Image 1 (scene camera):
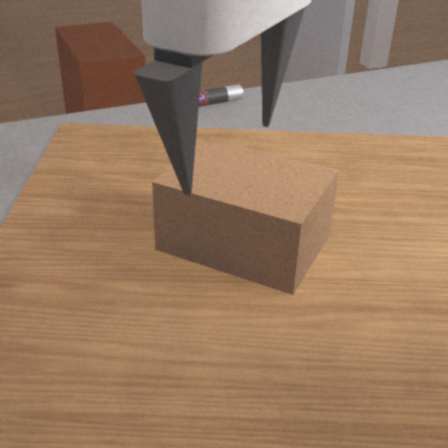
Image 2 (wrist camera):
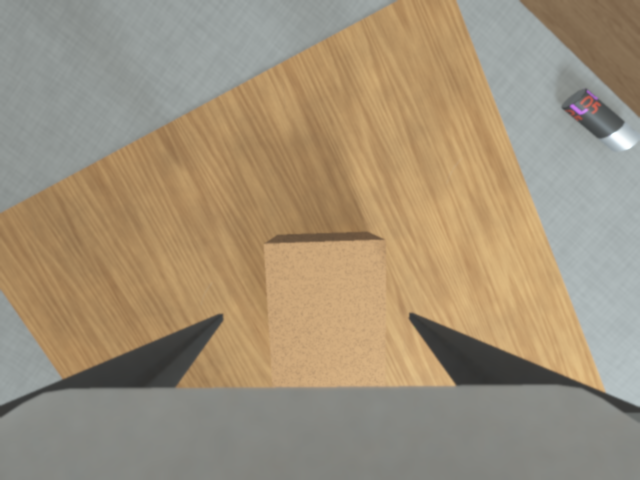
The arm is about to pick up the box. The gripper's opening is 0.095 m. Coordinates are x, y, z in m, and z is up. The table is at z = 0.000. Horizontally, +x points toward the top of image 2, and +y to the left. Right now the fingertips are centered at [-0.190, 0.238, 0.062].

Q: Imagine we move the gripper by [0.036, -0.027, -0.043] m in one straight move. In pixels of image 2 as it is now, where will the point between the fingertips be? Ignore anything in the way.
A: [356, 237]

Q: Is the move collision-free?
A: No

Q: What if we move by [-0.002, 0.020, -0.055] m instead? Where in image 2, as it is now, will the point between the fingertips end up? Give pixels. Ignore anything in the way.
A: [289, 287]

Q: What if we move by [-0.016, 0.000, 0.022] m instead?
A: [317, 372]

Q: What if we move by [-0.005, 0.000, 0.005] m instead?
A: [316, 330]
